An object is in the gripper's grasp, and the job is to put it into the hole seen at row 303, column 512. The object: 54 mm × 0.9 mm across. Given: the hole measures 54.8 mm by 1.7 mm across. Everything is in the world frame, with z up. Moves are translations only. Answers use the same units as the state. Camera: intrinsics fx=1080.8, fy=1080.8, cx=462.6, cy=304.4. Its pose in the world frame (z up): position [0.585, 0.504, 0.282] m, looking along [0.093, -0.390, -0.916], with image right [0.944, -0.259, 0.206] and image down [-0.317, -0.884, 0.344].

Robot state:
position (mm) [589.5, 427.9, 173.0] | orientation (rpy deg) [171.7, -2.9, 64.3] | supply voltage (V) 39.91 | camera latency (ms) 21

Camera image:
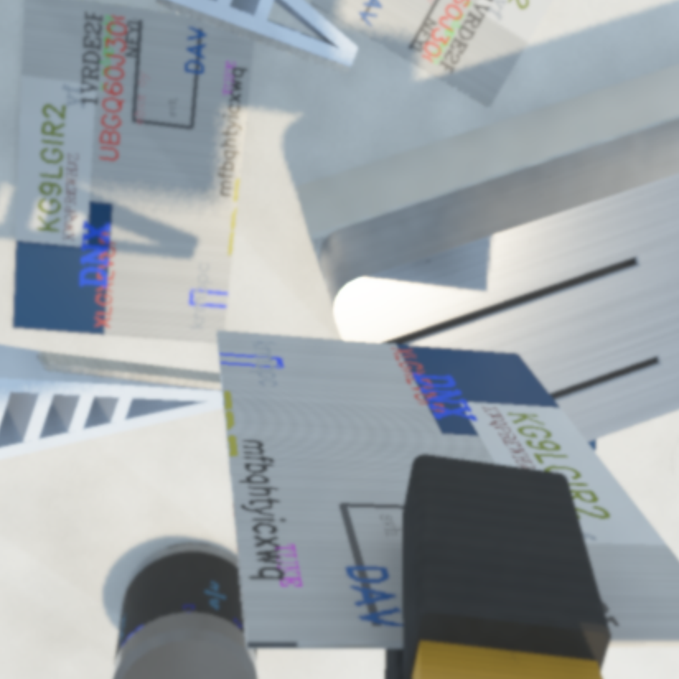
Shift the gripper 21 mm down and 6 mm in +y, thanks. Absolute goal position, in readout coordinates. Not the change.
[589.5, 433.9, 152.0]
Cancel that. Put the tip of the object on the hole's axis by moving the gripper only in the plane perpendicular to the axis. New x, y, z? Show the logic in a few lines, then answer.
Now at [589.5, 427.9, 173.0]
Move by [29.4, -11.8, 0.0]
x: 589.5 + 29.4 = 618.9
y: 427.9 - 11.8 = 416.1
z: 173.0 + 0.0 = 173.0
Answer: [618.9, 416.1, 173.0]
